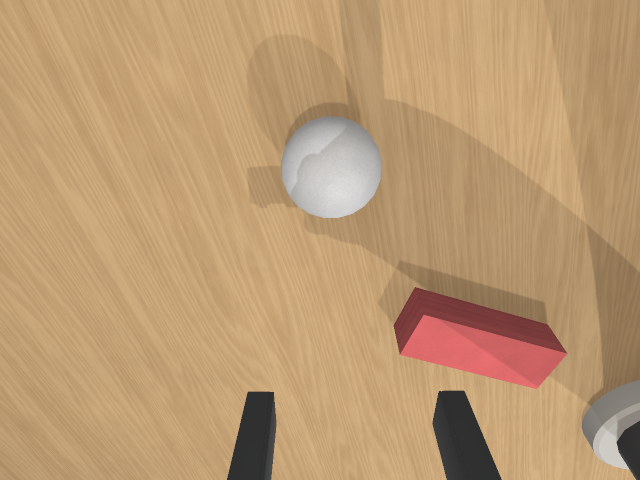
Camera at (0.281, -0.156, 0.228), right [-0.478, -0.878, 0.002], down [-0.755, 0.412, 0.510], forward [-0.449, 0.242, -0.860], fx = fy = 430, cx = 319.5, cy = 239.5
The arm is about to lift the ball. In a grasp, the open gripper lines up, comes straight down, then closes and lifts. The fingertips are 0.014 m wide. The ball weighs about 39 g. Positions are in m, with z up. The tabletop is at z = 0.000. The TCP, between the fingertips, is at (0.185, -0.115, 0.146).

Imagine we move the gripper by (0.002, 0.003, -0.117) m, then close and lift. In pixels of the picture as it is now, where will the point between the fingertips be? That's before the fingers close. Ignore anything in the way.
(332, 216)

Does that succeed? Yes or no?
No
